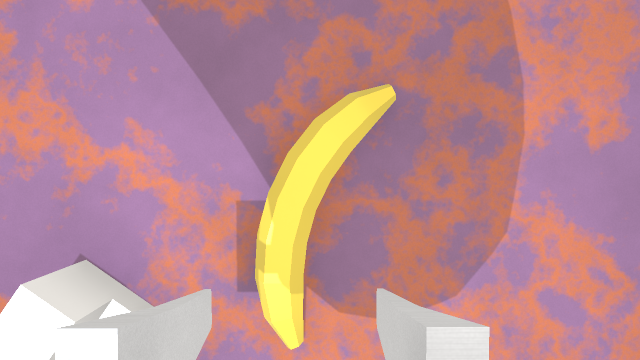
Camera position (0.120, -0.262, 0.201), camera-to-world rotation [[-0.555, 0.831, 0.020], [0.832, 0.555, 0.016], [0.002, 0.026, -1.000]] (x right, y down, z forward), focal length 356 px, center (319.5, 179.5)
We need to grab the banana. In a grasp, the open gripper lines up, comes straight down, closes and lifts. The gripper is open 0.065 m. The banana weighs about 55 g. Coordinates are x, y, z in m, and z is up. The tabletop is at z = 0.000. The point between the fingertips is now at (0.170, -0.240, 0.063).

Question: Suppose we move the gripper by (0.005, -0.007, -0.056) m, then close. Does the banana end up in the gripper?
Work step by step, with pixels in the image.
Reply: Open fingertips: (226, 268) and (344, 268)
Their height above the table: 0.006 m
Way in: clear.
The fingers overlap it by 0.017 m from their tips.
Width at the pads: 0.026 m
Once gripped, the pads press on it head-on.
Weight: about 55 g
Center of mass: (304, 205), 0.039 m horizontally from the middle of where it's gripped
The pads can hold that.
Answer: Yes

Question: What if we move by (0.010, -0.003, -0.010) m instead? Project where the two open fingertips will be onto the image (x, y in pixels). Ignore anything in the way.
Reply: (199, 313) and (353, 312)
